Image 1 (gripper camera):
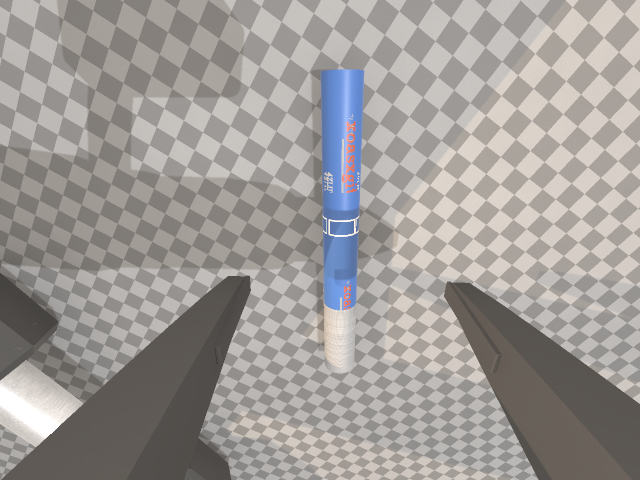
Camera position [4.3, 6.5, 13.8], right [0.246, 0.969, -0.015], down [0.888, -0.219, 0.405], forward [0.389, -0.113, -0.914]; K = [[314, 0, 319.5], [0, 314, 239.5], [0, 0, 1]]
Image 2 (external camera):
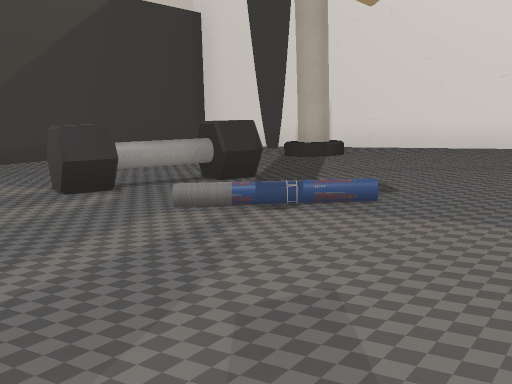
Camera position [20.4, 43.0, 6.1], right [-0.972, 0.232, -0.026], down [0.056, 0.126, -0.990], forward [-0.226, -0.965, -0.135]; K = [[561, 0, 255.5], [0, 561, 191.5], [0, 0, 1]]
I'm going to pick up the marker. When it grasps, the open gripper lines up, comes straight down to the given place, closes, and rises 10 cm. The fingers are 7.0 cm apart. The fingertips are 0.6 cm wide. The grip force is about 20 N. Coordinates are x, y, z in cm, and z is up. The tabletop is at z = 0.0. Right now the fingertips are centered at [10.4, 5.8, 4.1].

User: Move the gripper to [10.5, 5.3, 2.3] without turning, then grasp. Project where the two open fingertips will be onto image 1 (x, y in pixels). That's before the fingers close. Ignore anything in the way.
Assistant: [248, 264] and [416, 269]

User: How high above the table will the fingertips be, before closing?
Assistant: 2.3 cm

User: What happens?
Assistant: The fingers miss it, and close on air.
